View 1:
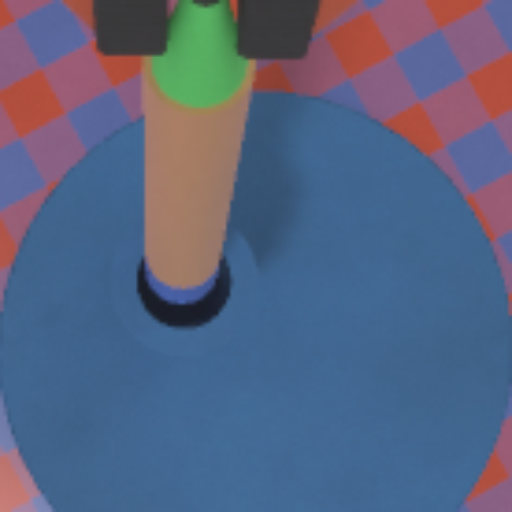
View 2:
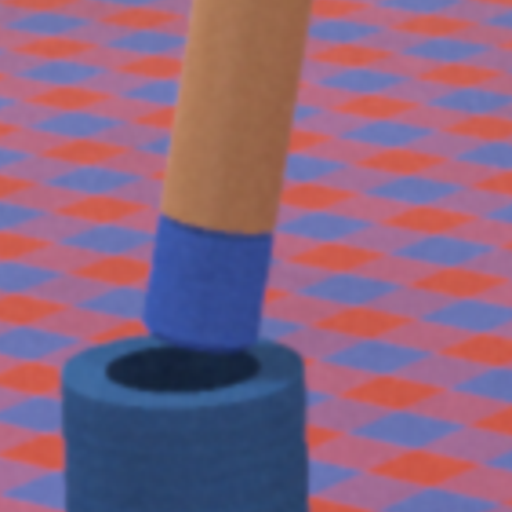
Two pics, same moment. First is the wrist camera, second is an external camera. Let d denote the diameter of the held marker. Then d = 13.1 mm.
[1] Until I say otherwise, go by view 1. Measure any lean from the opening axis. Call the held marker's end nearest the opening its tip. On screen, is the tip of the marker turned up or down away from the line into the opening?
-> down
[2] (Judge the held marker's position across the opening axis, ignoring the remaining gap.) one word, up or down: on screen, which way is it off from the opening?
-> up
